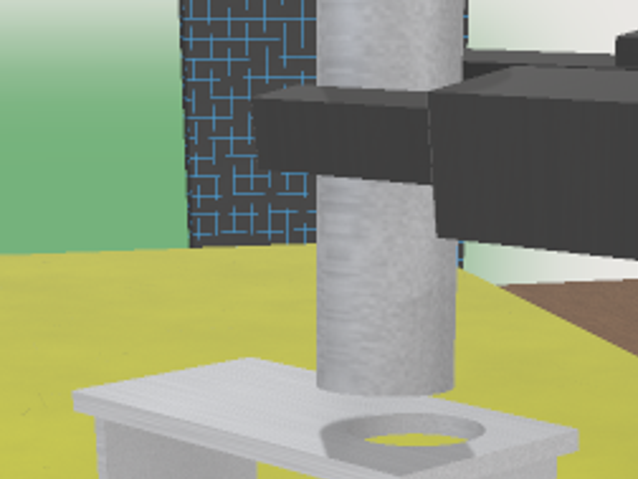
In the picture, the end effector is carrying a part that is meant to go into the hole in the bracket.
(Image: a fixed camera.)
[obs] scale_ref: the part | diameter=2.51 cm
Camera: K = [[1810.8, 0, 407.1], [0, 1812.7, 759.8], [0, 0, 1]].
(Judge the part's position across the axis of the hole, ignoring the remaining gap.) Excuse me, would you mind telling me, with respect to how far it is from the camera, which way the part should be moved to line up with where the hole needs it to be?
Nearer the camera
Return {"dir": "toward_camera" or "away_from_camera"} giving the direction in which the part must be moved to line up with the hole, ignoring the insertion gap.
{"dir": "toward_camera"}
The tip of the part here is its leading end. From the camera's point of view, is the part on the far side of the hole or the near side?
The far side
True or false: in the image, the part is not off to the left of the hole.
False
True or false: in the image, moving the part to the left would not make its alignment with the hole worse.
False
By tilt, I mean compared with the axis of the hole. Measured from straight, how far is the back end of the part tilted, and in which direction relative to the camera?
4°, away from the camera
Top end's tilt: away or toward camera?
away
